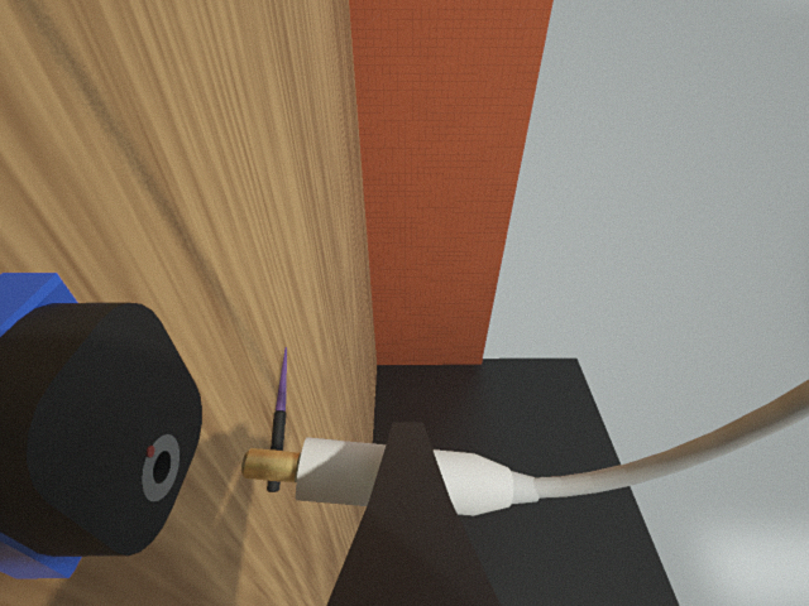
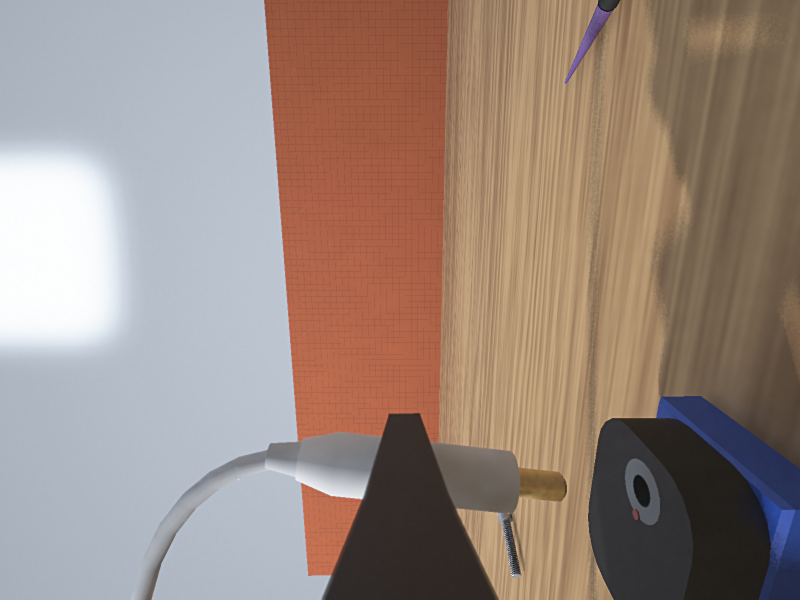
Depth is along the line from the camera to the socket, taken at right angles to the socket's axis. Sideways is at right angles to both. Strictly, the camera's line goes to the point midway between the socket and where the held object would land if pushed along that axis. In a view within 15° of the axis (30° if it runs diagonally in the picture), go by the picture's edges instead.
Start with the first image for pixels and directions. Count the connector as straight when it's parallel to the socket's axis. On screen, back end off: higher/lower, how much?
Lower, 5°
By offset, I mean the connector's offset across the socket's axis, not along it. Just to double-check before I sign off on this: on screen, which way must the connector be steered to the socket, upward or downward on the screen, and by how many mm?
Downward, 0.7 mm
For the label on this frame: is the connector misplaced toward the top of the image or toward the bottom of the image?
Top
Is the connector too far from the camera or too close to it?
Too far from the camera, by 0.6 mm.
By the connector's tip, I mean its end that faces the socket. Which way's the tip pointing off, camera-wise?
Toward the camera.
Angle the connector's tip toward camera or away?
away
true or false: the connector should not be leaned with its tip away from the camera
false
